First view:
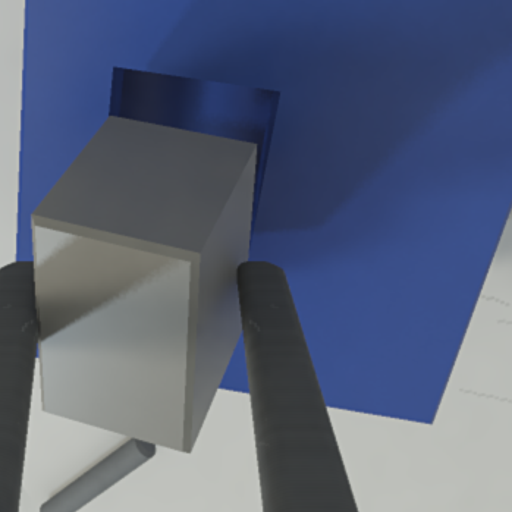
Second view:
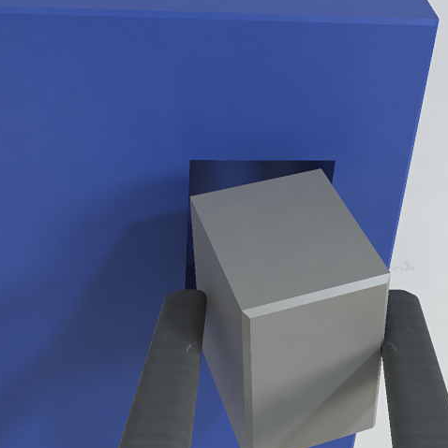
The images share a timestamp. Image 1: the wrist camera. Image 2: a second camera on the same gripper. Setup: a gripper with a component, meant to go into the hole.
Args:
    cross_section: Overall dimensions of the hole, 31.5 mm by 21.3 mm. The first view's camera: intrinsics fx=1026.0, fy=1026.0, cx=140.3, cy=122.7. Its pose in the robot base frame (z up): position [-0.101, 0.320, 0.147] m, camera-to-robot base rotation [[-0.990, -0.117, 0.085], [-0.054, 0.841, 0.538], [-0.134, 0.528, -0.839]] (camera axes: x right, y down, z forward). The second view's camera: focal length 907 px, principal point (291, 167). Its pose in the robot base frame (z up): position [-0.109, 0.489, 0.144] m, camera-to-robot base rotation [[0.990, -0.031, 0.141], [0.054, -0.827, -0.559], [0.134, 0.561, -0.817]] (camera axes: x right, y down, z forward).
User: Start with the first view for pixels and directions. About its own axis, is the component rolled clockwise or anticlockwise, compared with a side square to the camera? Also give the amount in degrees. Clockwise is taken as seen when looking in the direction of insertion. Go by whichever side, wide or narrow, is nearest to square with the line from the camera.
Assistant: 22 degrees anticlockwise

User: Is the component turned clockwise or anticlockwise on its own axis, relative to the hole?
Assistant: Anticlockwise

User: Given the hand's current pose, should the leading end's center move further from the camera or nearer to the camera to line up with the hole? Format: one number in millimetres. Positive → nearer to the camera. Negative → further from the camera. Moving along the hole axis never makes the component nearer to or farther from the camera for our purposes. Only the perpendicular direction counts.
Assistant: 2.5
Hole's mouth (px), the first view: (182, 179)
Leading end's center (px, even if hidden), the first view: (180, 222)
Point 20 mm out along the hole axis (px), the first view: (165, 277)
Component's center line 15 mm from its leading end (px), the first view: (140, 292)
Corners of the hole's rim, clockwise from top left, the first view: (113, 66), (280, 91), (243, 281), (95, 257)
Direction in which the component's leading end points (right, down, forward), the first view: [0.35, -0.47, 0.81]
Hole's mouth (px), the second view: (255, 244)
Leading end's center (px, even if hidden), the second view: (256, 257)
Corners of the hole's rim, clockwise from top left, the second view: (189, 160), (335, 160), (312, 317), (183, 321)
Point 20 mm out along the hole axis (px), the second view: (270, 336)
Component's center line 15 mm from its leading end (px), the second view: (291, 327)
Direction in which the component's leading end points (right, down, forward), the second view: [-0.35, -0.56, 0.75]
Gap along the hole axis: 6.1 mm
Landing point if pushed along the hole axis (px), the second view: (252, 232)
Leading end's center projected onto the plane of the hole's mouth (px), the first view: (185, 195)

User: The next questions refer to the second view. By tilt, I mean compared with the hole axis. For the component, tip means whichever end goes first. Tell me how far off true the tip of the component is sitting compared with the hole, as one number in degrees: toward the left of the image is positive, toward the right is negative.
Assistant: 12°

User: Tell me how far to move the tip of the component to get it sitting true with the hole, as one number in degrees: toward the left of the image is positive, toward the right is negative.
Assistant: -12°
